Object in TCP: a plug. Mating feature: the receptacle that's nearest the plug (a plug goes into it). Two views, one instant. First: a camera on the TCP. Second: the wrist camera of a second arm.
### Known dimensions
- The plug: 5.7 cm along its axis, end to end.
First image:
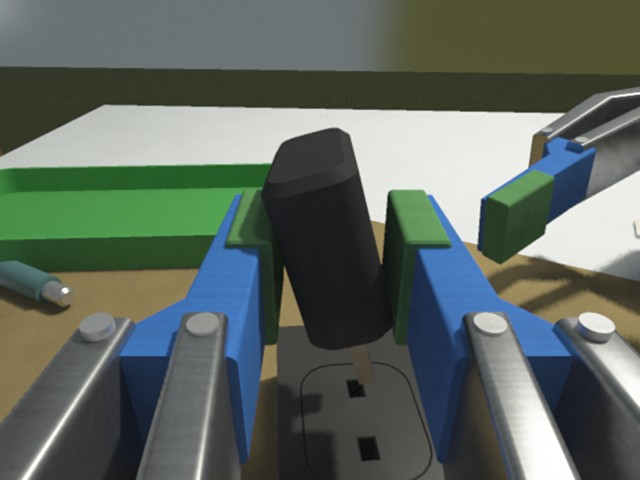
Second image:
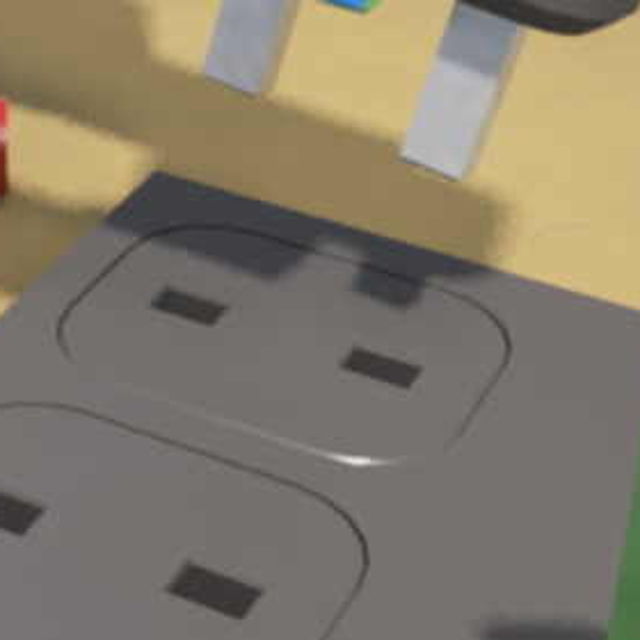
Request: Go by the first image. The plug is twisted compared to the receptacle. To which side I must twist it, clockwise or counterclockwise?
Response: Counterclockwise
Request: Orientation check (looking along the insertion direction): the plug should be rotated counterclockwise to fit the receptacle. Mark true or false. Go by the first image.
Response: True
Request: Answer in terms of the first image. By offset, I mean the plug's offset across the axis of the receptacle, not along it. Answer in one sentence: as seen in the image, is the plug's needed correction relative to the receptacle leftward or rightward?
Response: Its needed correction is rightward.
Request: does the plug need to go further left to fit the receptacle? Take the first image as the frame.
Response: no
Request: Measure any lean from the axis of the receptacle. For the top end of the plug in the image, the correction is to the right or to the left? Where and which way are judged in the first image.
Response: right
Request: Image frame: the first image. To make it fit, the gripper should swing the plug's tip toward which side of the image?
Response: Left
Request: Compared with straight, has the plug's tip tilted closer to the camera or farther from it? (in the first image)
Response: Closer to the camera.
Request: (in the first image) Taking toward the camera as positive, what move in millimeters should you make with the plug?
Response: 1.9 mm
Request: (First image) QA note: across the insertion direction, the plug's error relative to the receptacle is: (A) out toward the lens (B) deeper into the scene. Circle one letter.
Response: B
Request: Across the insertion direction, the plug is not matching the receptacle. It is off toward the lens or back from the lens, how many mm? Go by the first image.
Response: Back from the lens, 1.9 mm.
